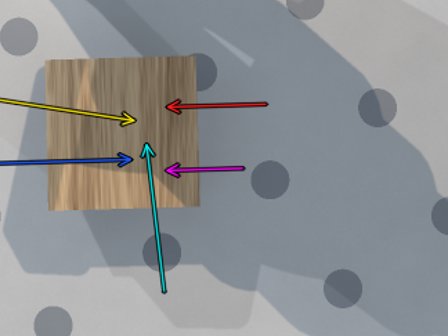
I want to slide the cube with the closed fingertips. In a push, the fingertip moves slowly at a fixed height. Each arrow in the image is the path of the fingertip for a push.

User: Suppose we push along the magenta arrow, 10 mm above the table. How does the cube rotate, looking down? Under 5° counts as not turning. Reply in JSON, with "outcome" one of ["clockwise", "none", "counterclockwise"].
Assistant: {"outcome": "clockwise"}
